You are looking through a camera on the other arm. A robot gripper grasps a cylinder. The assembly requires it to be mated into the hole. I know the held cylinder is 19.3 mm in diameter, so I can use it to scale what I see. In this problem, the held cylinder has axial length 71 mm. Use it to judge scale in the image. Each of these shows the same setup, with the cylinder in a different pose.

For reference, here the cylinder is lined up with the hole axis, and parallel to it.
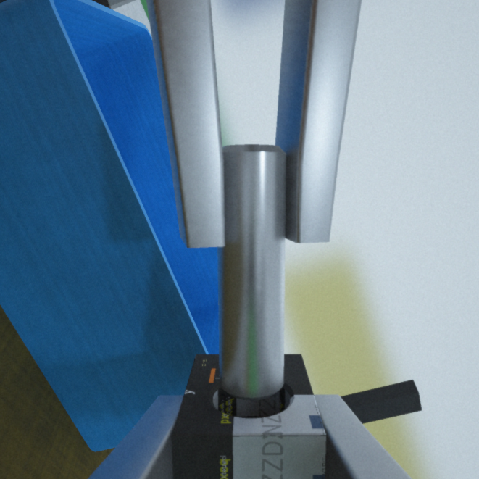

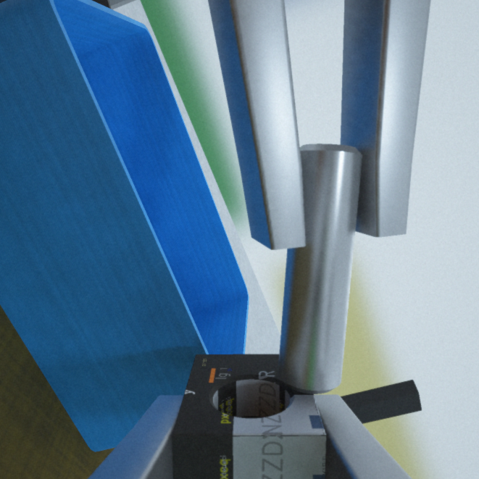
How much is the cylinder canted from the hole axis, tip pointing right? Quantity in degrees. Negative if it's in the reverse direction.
-4
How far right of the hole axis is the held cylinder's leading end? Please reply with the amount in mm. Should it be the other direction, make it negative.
17.3
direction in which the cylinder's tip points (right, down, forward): [-0.06, 0.99, 0.12]

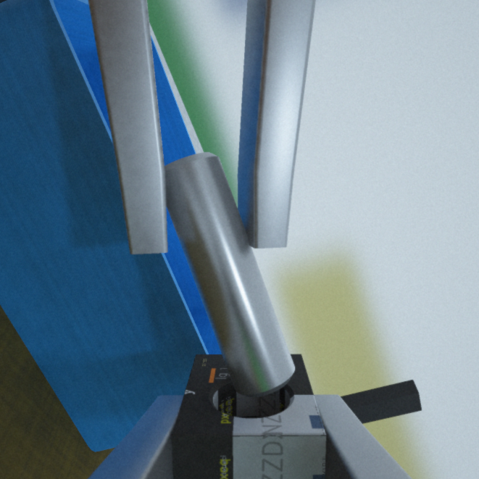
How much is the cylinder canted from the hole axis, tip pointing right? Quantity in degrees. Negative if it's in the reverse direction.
20
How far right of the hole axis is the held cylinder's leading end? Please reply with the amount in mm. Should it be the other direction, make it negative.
4.7
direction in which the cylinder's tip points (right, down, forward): [0.34, 0.94, 0.07]

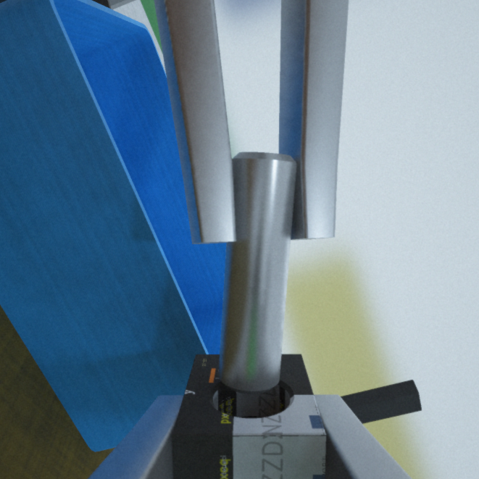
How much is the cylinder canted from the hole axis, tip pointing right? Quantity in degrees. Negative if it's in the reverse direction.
-4
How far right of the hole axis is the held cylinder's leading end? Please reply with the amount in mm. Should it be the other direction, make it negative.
-1.0
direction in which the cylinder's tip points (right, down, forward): [-0.07, 0.99, 0.13]

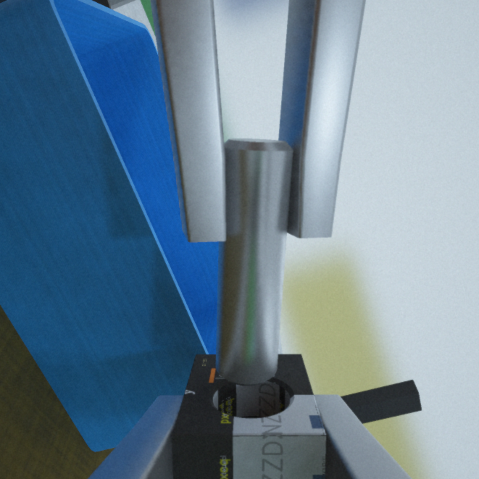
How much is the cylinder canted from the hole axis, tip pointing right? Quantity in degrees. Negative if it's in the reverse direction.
-3
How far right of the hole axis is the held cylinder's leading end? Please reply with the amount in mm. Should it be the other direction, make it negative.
-1.7
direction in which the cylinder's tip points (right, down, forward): [-0.05, 0.96, 0.29]

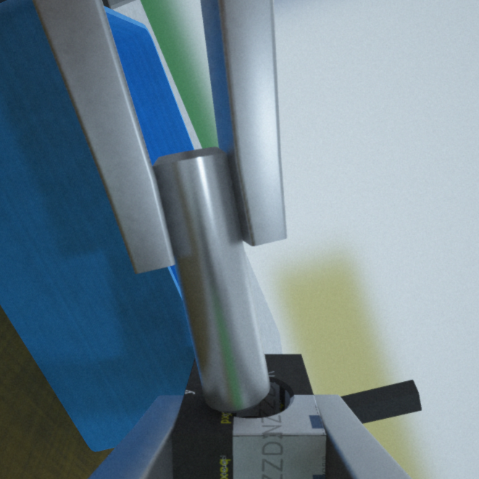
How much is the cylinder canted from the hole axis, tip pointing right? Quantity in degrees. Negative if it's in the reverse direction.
10
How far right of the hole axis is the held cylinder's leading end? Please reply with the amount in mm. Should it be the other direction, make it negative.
-3.8
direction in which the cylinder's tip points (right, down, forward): [0.18, 0.96, 0.20]

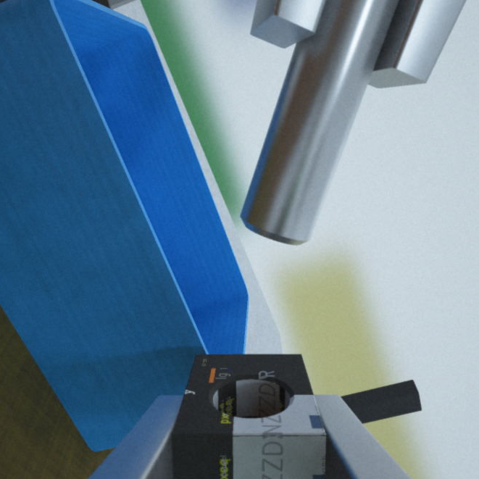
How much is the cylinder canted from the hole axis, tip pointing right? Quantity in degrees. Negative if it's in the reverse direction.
-18
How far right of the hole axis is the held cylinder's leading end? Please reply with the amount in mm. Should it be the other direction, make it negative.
5.9
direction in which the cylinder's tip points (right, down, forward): [-0.31, 0.93, 0.21]

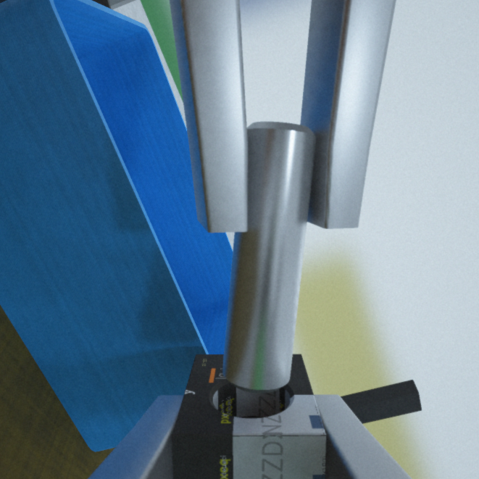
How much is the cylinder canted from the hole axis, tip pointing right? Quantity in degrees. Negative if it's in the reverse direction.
-5
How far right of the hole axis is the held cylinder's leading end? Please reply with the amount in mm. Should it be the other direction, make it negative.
1.1
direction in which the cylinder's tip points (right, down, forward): [-0.09, 0.99, 0.13]
